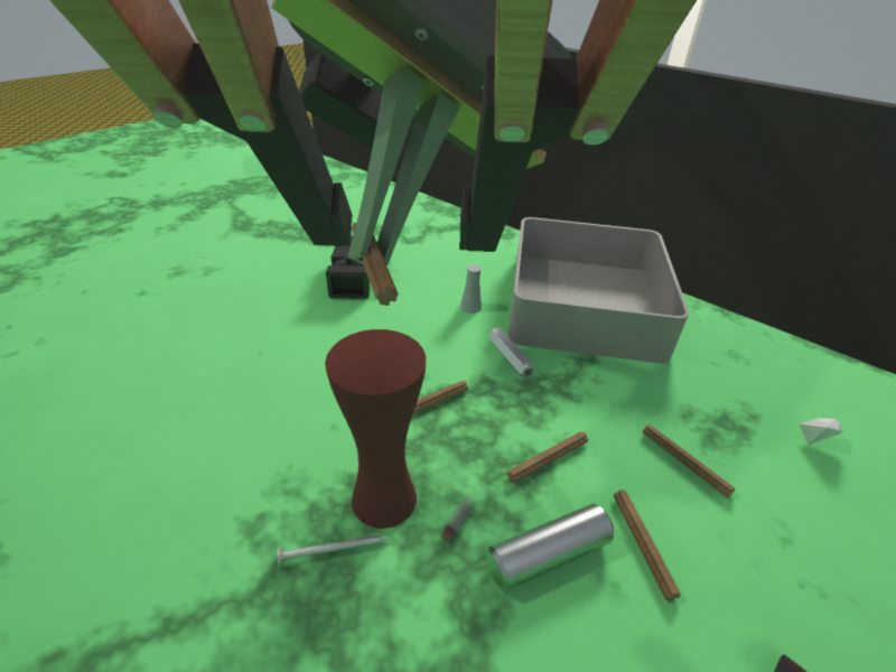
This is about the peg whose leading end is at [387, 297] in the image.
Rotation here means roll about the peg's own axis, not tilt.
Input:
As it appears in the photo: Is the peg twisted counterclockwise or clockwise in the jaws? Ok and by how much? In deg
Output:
Counterclockwise, 16°
